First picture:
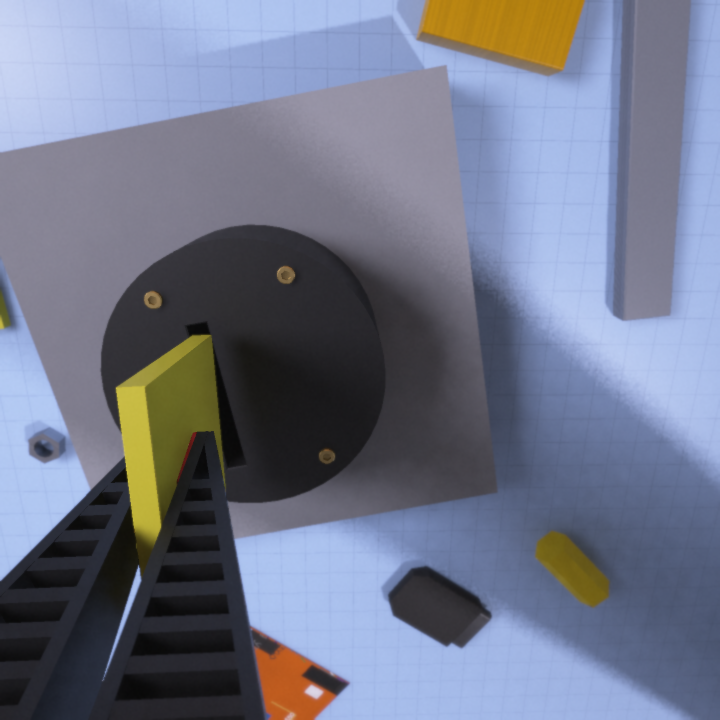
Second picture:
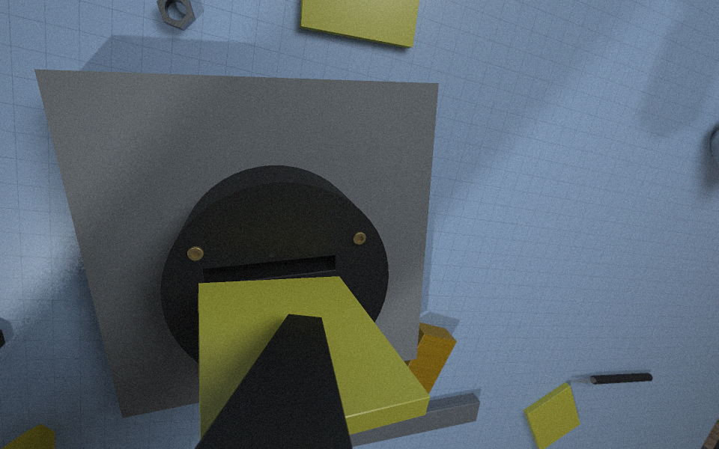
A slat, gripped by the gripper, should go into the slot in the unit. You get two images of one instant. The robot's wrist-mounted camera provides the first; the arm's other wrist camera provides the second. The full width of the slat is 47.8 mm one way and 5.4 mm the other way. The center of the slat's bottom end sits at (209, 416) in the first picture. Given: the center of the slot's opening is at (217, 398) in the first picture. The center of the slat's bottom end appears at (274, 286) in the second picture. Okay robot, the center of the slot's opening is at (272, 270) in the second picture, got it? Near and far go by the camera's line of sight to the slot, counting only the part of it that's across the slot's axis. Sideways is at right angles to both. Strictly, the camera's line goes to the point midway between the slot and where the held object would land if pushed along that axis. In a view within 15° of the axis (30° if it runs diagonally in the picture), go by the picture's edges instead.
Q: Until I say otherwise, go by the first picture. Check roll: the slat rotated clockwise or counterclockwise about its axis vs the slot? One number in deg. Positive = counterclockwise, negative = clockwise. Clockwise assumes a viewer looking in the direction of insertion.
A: -8
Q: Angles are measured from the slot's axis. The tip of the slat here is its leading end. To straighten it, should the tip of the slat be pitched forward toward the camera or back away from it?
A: The tip should be pitched forward toward the camera.
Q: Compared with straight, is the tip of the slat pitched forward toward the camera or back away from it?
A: The tip is pitched back away from the camera.
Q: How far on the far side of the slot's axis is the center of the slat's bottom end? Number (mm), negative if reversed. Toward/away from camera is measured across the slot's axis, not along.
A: 0.2
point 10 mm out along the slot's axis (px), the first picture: (210, 412)
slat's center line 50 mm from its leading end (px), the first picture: (160, 488)
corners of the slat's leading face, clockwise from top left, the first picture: (192, 335), (211, 334), (226, 492), (208, 493)
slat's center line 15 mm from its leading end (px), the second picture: (283, 309)
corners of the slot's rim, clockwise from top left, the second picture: (202, 270), (335, 255), (335, 270), (204, 285)
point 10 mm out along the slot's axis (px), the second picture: (274, 282)
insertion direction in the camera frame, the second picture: [-0.28, -0.30, 0.91]
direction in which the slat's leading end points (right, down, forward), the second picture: [-0.40, -0.32, 0.86]
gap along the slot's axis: 12.5 mm
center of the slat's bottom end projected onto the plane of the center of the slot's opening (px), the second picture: (271, 270)
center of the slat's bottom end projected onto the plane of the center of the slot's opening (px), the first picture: (218, 399)
